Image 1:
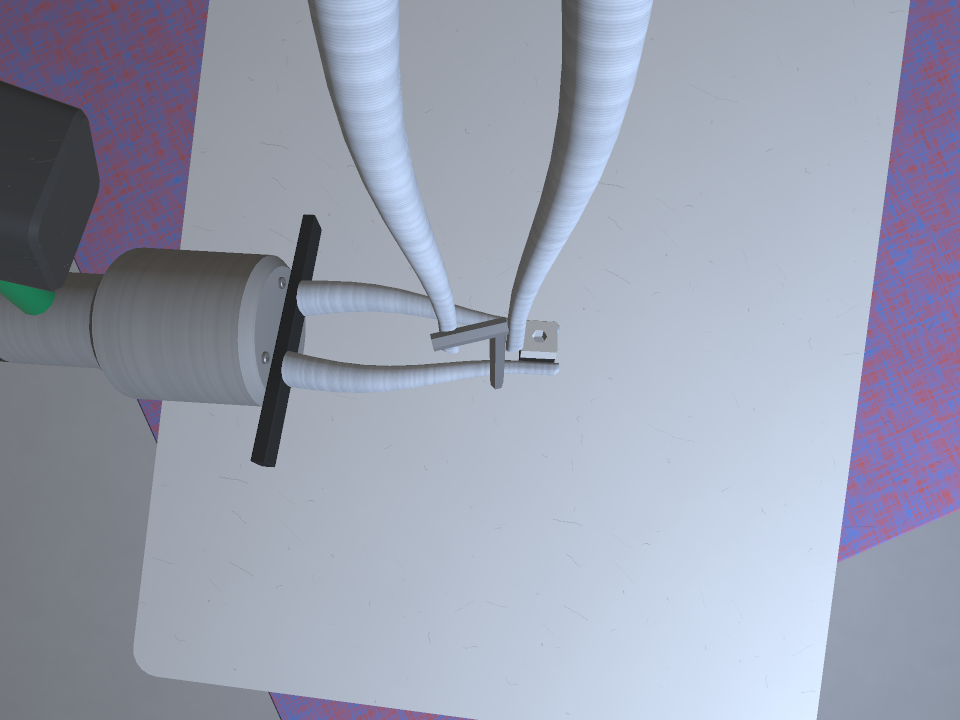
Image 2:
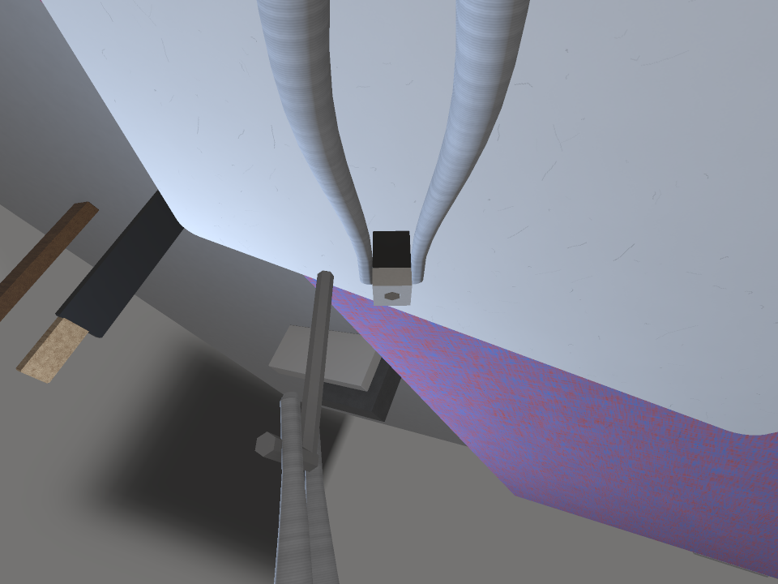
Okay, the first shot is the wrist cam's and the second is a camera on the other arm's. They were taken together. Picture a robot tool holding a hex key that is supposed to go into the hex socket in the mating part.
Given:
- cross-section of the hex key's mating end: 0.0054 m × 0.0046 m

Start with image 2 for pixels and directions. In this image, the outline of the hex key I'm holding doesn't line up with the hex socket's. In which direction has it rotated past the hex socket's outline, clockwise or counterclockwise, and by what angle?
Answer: Counterclockwise, 17°.
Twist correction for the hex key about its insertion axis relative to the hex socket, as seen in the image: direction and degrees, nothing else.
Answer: clockwise 17°
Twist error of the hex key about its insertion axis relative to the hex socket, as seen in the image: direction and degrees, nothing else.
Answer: counterclockwise 17°
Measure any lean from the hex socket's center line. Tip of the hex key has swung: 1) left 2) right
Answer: 2
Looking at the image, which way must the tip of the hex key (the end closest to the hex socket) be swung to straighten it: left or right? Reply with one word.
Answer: left
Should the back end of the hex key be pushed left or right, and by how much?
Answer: Right, 2°
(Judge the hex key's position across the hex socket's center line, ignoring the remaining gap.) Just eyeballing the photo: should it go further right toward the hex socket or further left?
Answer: It should go further right.
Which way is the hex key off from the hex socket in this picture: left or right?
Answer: left
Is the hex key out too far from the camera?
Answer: No
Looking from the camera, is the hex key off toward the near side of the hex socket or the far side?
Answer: Near side
